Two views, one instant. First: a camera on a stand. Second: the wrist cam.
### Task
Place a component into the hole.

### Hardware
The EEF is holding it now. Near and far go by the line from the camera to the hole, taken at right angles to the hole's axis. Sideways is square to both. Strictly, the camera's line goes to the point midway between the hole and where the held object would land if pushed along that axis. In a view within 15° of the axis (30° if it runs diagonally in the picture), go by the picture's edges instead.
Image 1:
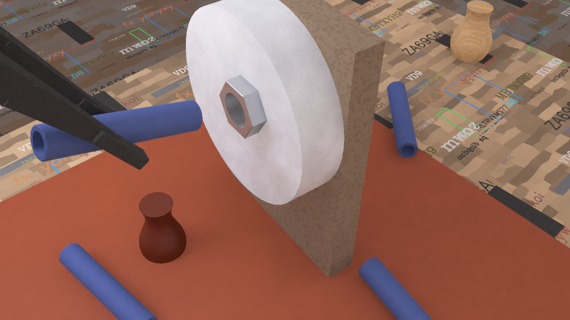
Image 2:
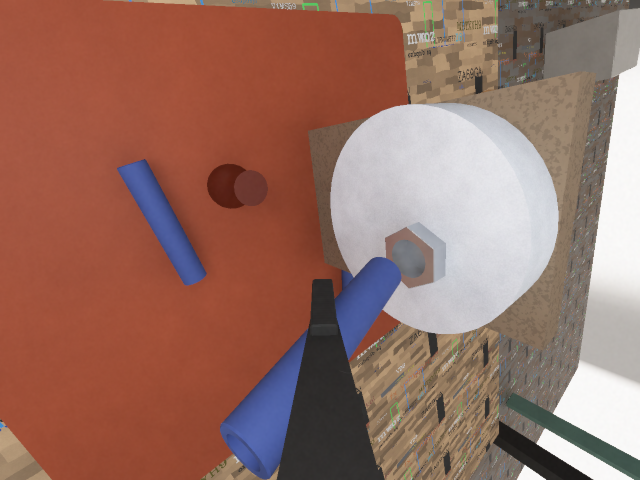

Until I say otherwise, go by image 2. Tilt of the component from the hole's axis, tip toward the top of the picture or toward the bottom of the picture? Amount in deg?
16° up

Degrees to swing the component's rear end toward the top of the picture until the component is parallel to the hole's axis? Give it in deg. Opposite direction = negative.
16

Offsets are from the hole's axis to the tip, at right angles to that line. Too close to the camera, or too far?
Too close.

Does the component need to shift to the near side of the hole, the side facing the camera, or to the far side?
far

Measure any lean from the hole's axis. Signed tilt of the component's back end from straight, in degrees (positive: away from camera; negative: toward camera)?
-12°

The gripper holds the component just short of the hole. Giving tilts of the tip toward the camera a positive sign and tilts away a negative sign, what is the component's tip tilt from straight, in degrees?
-12°
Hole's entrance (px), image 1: (235, 110)
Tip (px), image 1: (192, 115)
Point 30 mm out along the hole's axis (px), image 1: (191, 128)
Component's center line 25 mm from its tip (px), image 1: (156, 122)
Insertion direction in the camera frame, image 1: [0.81, -0.39, 0.43]
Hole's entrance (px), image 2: (407, 258)
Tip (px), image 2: (383, 273)
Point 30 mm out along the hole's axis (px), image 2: (369, 277)
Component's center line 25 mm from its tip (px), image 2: (360, 302)
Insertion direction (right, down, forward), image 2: [0.80, -0.28, 0.53]
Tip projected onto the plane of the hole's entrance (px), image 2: (417, 256)
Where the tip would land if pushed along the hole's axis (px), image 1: (231, 99)
